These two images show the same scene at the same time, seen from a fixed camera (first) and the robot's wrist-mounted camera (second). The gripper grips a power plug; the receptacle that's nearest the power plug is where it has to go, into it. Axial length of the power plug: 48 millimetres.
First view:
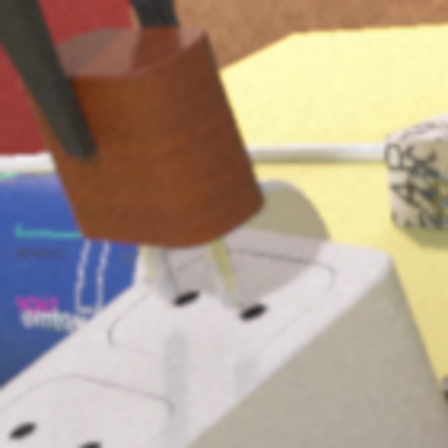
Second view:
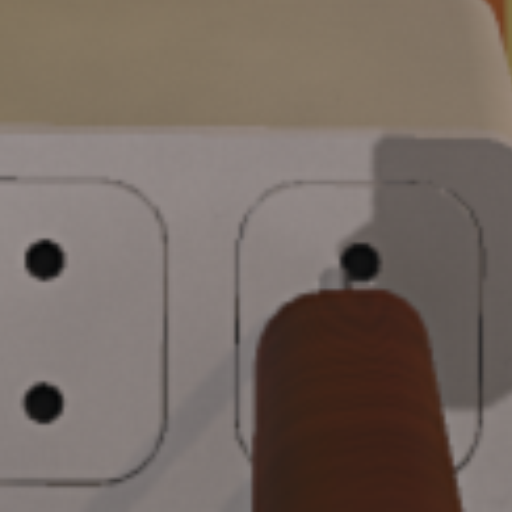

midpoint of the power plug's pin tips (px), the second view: [334, 356]
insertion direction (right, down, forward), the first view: [0.35, 0.81, 0.47]
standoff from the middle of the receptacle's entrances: 0.33 cm
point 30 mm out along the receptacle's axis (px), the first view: [158, 163]

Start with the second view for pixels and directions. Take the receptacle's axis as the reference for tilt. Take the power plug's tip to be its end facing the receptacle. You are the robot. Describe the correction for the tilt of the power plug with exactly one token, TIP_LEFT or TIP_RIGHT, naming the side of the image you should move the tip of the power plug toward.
TIP_RIGHT

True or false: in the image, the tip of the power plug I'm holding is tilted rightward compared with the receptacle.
False

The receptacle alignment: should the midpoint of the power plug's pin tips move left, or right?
right

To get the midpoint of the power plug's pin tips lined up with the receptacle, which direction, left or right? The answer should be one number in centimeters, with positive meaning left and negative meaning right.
-0.32
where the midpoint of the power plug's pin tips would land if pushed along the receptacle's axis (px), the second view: [335, 336]
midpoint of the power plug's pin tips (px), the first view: [201, 300]
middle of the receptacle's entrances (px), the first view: [219, 305]
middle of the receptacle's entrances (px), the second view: [359, 334]
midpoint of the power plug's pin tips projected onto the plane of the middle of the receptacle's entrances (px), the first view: [208, 315]
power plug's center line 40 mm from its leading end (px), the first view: [126, 96]

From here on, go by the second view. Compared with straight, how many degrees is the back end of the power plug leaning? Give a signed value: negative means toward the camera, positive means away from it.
-2.4°

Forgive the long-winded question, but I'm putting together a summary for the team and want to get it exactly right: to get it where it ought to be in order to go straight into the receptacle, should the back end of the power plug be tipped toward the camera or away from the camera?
Away
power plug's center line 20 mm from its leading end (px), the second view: [345, 491]

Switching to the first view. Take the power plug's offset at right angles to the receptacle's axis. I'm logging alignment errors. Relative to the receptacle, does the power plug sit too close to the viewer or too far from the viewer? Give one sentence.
It sits too close to the viewer.

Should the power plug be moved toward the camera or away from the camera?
away from the camera
